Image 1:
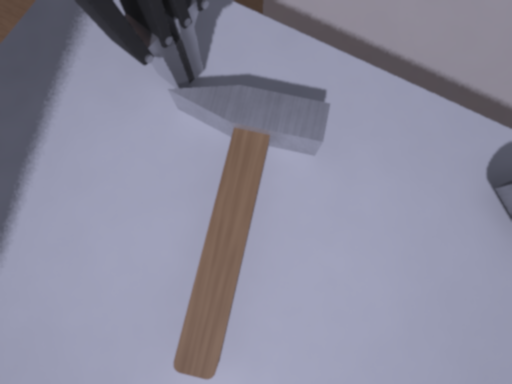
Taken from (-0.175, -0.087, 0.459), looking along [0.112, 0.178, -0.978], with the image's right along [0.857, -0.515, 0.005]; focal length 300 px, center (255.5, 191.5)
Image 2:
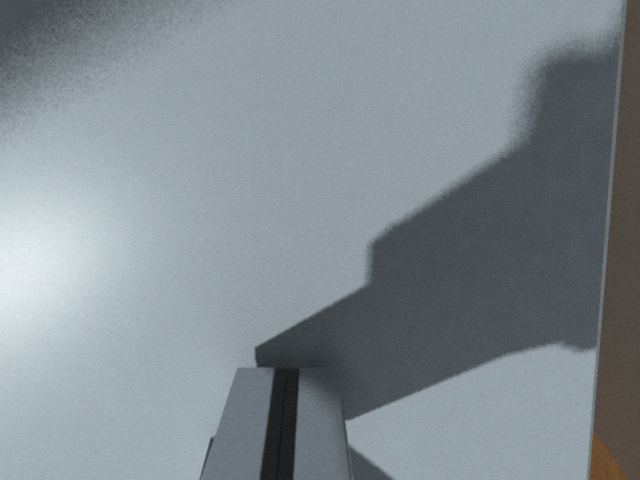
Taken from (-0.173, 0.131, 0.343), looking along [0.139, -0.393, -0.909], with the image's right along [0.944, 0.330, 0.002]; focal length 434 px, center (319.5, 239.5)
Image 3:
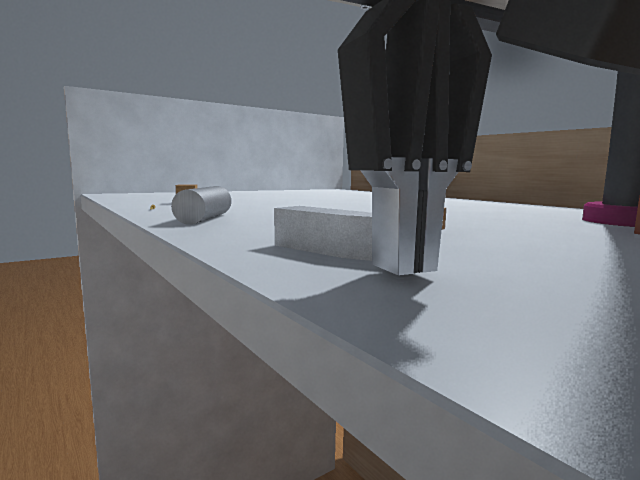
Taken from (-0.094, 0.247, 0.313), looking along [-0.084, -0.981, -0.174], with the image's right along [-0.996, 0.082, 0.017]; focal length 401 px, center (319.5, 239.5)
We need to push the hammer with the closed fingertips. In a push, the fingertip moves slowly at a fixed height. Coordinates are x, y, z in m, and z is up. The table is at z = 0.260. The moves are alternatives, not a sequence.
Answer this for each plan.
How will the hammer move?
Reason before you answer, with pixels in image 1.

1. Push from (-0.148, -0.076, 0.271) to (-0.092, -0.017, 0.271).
Center of mass: (258, 128)
Path: (281, 219) to (306, 102)
Looking along the push, its line passes 0.027 m right of the center of mass.
Pushing on the right turns it counterclockwise.
Answer: It slides, and turns counterclockwise by about 40° (seen from above).

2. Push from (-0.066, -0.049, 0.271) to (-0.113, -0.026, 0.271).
Center of mass: (258, 128)
Path: (364, 122) to (286, 128)
Looking along the push, its line passes 0.001 m left of the center of mass.
That leaves almost no lever to turn it.
Answer: It slides along with almost no turn.
